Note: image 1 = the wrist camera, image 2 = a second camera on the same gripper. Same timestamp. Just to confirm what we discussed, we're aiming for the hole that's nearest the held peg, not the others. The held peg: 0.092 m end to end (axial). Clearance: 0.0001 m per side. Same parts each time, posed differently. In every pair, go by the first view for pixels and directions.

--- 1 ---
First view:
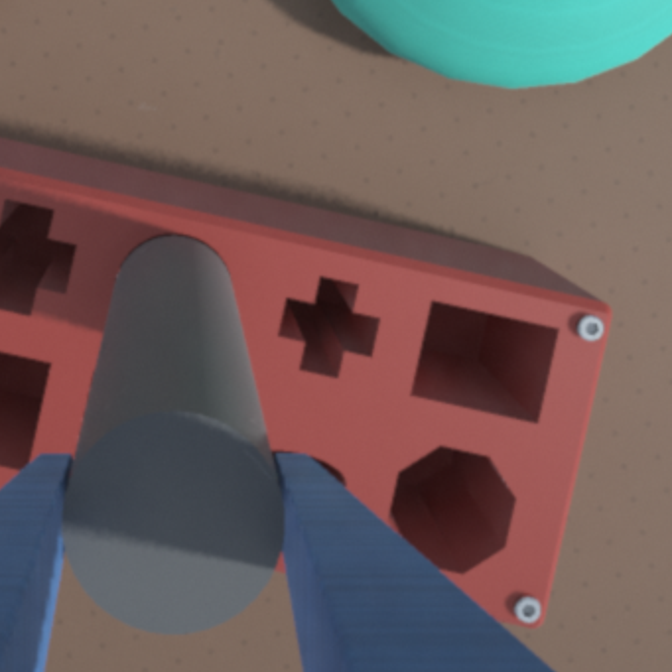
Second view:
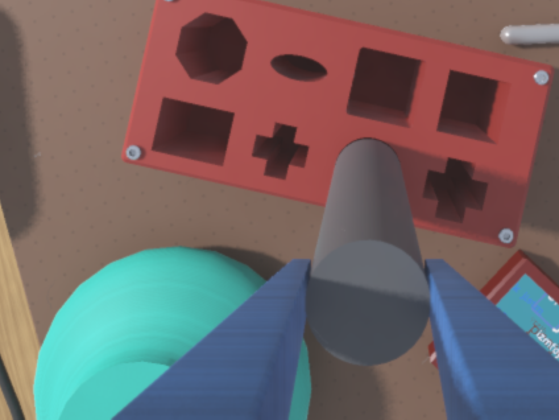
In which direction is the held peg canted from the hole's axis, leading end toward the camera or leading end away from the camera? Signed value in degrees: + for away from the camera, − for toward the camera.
0
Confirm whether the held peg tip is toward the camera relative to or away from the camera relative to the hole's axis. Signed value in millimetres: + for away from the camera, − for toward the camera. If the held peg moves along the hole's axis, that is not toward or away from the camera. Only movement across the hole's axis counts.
0
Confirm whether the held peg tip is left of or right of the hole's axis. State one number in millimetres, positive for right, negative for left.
0

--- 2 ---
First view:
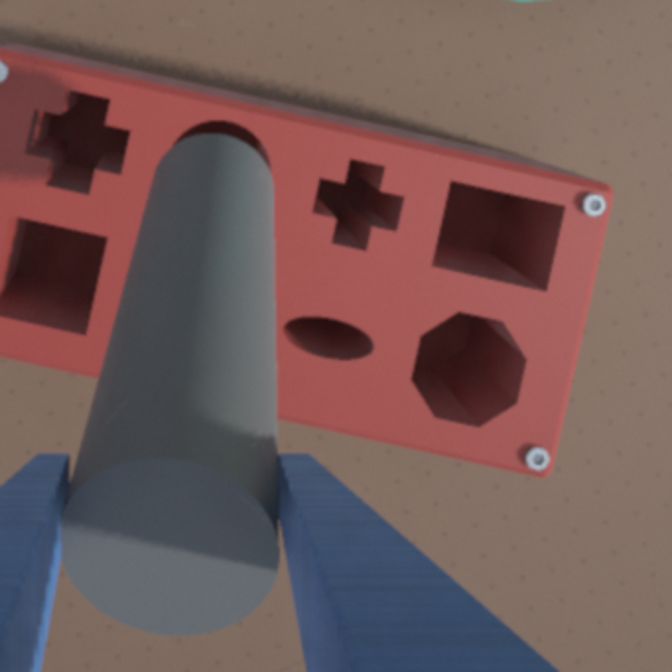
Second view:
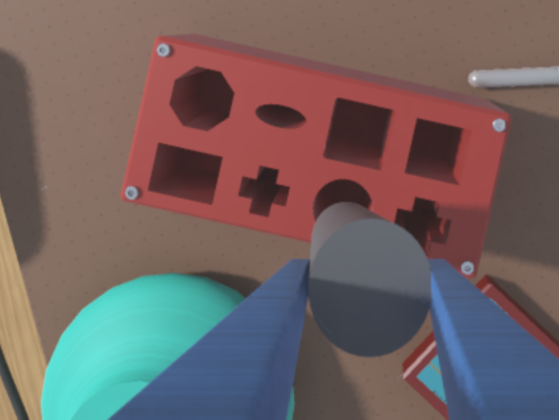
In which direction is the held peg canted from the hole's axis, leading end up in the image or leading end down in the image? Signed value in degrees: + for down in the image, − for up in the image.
-17
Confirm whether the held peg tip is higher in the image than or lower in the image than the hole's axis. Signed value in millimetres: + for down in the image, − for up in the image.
-1
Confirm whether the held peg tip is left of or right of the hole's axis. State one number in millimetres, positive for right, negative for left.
-3
